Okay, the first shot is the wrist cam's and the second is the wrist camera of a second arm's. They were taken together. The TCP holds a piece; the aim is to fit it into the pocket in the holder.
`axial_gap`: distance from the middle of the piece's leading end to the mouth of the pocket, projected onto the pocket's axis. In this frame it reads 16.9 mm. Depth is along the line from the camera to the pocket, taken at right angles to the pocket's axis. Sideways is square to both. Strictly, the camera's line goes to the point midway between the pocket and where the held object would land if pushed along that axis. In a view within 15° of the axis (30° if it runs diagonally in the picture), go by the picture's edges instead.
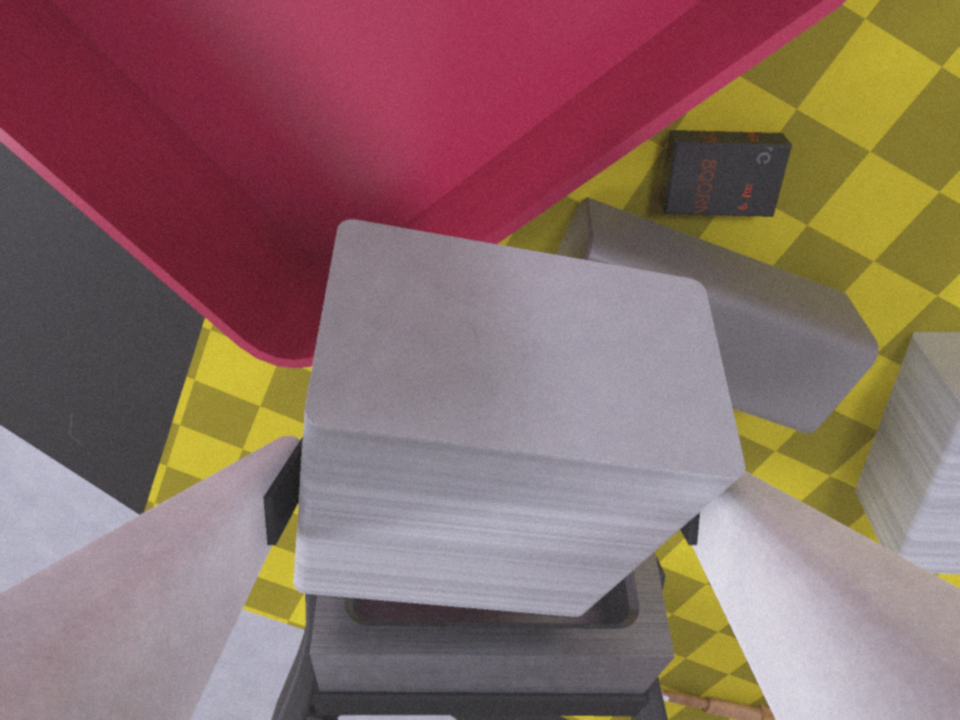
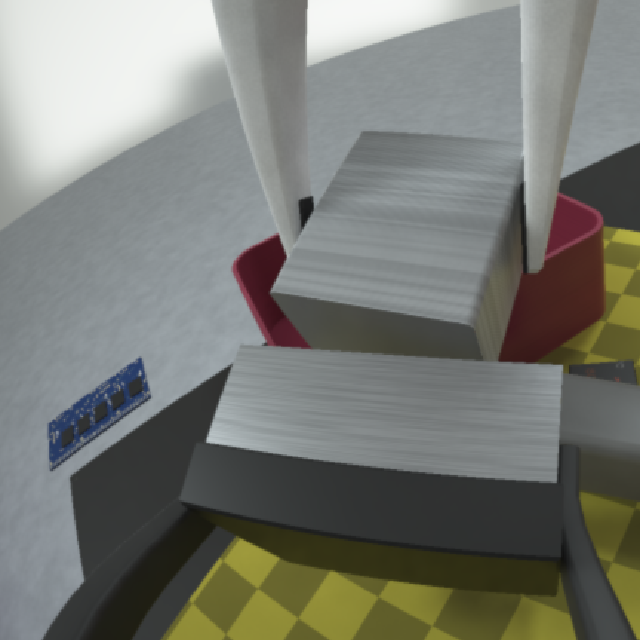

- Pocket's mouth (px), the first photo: (492, 537)
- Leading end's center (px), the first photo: (448, 519)
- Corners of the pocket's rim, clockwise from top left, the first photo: (365, 462), (610, 470), (634, 621), (350, 617)
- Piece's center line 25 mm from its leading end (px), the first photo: (474, 465)
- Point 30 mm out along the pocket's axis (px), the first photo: (507, 468)
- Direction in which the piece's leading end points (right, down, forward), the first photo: [-0.22, 0.57, 0.79]
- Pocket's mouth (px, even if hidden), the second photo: (411, 409)
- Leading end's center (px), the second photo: (380, 341)
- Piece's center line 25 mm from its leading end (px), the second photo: (410, 267)
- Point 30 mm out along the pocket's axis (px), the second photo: (431, 314)
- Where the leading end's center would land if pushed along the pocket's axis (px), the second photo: (366, 397)
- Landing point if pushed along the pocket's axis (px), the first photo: (443, 555)

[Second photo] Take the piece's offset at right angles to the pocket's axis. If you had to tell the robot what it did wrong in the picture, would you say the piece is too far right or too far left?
I'd say it's too far left.

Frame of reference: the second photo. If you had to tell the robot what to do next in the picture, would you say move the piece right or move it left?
I'd say move it right.

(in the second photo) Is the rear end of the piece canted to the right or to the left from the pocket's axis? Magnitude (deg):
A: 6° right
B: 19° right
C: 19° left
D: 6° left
A

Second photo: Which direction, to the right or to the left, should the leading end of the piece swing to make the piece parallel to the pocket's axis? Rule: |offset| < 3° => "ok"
Right

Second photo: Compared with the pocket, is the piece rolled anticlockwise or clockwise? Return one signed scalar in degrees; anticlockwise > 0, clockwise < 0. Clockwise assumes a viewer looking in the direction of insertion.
-1

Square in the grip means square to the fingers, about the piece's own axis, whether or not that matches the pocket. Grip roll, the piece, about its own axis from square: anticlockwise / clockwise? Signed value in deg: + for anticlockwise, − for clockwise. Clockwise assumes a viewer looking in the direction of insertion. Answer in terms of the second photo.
-1

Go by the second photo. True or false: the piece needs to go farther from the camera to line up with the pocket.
True

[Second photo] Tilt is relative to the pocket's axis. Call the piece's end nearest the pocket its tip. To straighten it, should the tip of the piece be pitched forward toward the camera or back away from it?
The tip should be pitched forward toward the camera.

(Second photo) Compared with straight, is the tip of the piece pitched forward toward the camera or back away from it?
The tip is pitched back away from the camera.
